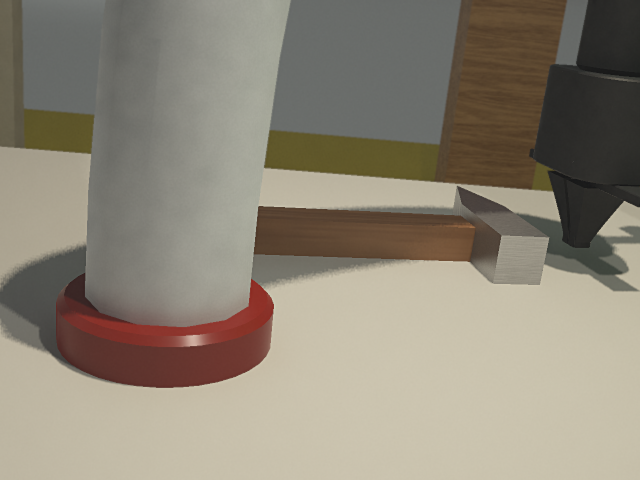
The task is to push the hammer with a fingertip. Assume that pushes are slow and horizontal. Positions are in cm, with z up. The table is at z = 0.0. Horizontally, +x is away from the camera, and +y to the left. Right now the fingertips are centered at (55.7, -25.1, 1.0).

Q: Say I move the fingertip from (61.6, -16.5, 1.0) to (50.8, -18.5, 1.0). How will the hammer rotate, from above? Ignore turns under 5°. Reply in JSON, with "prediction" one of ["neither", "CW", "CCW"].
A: {"prediction": "CCW"}
